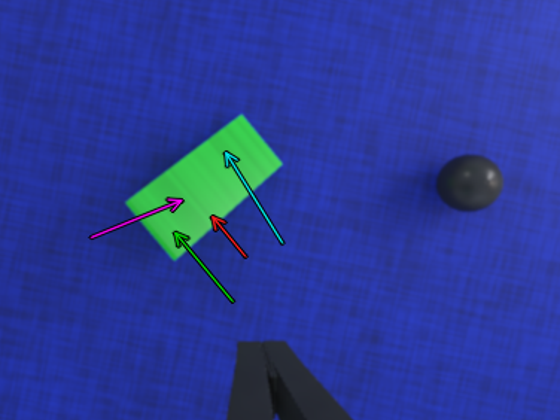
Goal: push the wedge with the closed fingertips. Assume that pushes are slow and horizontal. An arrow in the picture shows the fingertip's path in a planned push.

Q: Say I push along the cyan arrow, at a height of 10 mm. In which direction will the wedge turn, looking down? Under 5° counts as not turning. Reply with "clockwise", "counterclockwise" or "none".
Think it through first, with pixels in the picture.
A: The push goes from [282, 243] to [226, 152].
In the picture, it goes mostly up.
The center of mass is at [194, 195].
The push's line passes right of the center of mass.
Pushing up, right of the center of mass, turns it counterclockwise.
Answer: counterclockwise
